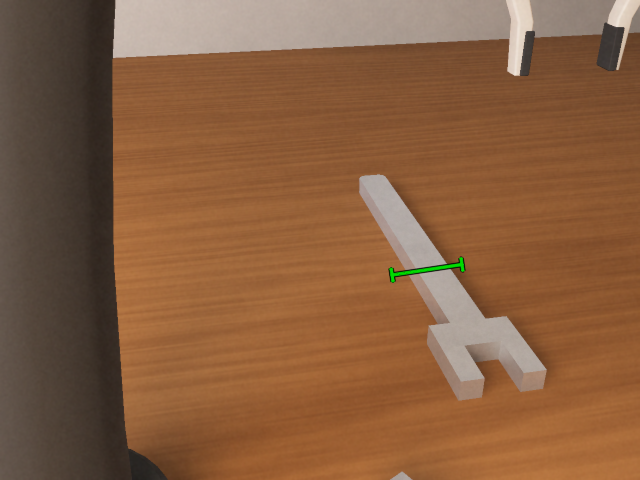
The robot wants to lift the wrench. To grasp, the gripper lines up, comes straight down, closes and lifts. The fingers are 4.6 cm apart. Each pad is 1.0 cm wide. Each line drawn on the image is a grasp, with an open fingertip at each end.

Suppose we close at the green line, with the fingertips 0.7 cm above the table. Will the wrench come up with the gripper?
Yes
